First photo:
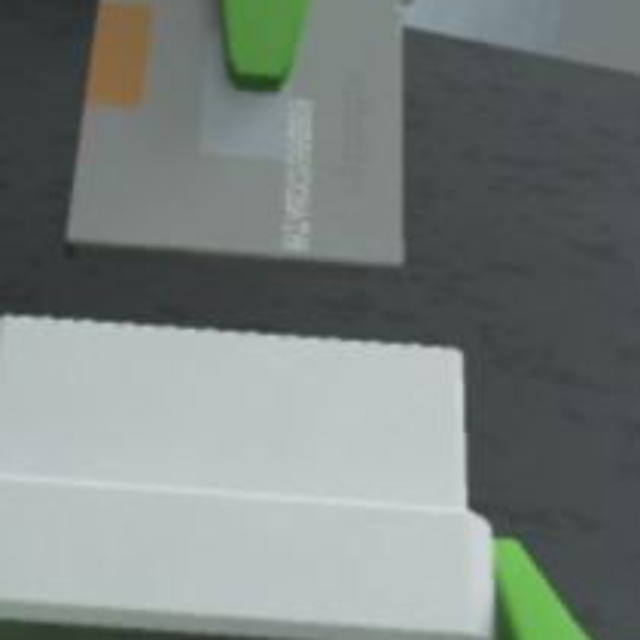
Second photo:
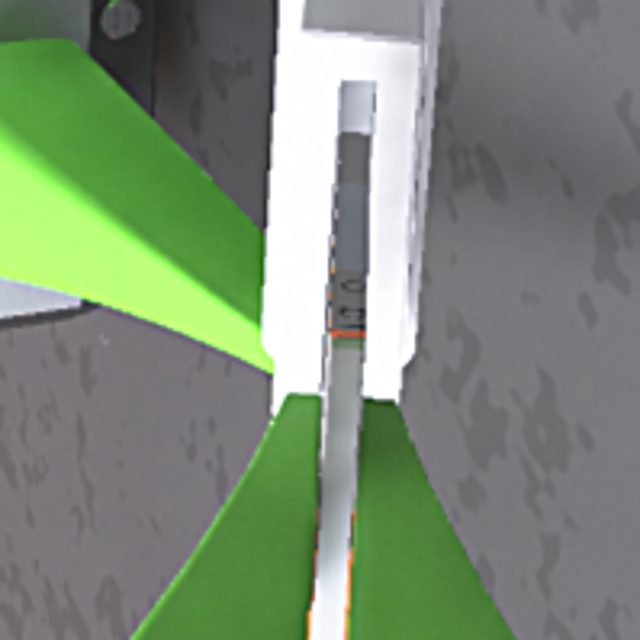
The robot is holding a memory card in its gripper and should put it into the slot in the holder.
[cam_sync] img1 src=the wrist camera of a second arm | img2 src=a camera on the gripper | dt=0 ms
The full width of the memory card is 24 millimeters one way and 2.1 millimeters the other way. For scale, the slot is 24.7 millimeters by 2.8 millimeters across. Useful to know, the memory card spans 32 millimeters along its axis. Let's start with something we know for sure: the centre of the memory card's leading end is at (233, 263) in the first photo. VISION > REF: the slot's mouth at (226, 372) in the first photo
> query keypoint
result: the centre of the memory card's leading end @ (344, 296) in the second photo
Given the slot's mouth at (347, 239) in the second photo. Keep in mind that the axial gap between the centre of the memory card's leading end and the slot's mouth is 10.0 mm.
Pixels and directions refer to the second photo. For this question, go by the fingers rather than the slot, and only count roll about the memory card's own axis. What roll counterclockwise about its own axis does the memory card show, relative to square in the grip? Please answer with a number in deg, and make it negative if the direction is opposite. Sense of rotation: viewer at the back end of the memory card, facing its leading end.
0
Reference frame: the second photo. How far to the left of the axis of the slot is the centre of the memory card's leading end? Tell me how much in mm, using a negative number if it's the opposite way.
0
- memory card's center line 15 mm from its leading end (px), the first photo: (243, 116)
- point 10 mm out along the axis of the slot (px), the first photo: (233, 262)
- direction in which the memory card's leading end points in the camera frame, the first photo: [-0.05, 0.73, -0.68]
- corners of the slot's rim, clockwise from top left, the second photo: (338, 77), (377, 80), (355, 394), (318, 392)
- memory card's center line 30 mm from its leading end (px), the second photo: (335, 516)
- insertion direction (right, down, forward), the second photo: [0.02, -0.31, 0.95]
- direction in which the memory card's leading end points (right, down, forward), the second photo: [0.02, -0.31, 0.95]
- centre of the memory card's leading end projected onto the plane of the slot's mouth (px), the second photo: (347, 239)
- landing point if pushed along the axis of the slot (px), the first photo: (226, 372)
